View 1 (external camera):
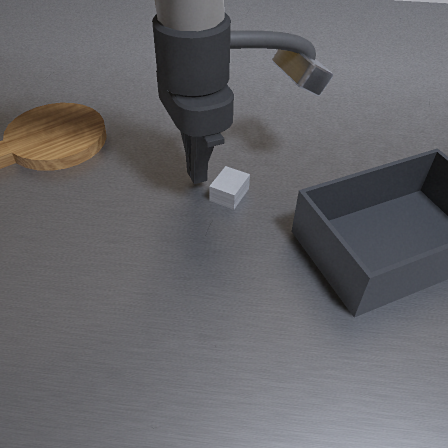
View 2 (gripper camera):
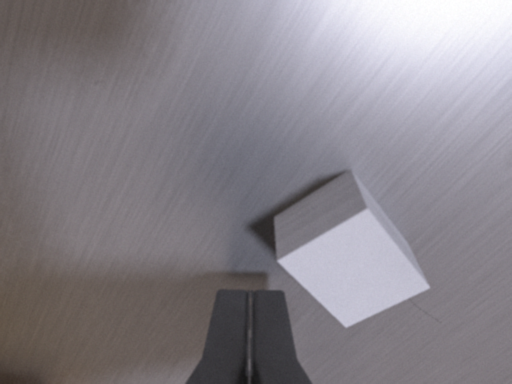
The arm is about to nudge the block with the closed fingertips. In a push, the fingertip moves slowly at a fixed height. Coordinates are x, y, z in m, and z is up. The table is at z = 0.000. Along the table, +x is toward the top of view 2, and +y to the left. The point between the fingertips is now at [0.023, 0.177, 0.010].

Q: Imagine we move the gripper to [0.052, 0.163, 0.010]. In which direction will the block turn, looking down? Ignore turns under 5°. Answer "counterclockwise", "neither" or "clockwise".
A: clockwise
